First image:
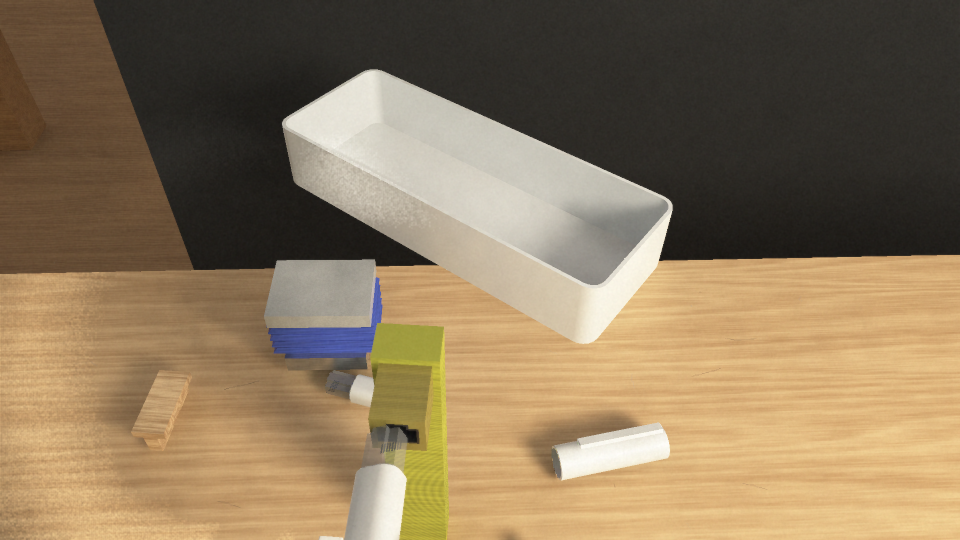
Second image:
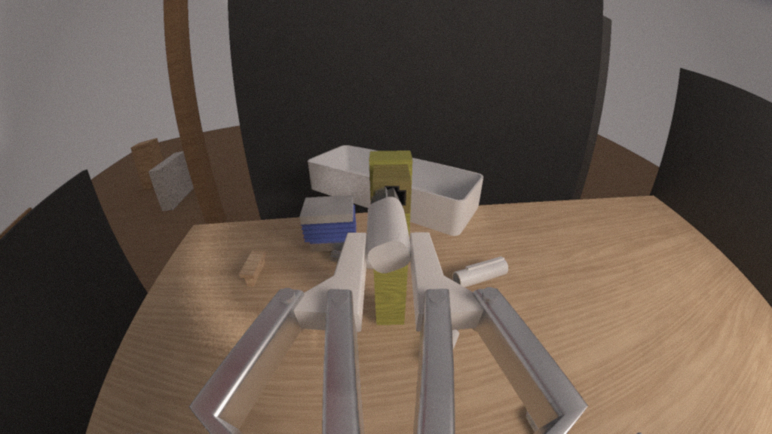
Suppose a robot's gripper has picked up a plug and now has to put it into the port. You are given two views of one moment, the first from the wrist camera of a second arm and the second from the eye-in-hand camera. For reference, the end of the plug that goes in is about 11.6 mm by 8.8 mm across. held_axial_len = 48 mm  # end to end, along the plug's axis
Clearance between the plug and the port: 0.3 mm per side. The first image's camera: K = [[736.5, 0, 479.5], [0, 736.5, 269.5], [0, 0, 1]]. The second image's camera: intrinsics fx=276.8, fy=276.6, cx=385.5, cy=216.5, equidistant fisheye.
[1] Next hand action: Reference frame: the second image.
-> Tilt the plug's tail end 4 degrees farther from the camera, pivoting on its tip. Twist it 23 degrees clockwise, as seen from its tail end. Move the plug 3.4 mm right and 0.6 mm farther from the camera. Then push it straight in.
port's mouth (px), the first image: (398, 435)
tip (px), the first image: (387, 435)
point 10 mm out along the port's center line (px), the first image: (393, 462)
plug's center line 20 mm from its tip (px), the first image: (379, 489)
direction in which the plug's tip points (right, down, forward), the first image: [0.03, -0.67, 0.74]
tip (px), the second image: (385, 197)
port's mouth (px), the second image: (392, 198)
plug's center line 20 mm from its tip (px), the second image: (386, 217)
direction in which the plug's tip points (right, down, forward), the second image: [-0.03, -0.47, 0.88]
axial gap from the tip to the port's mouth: 0.6 mm
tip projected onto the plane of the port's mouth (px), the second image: (385, 197)
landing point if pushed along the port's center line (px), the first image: (387, 433)
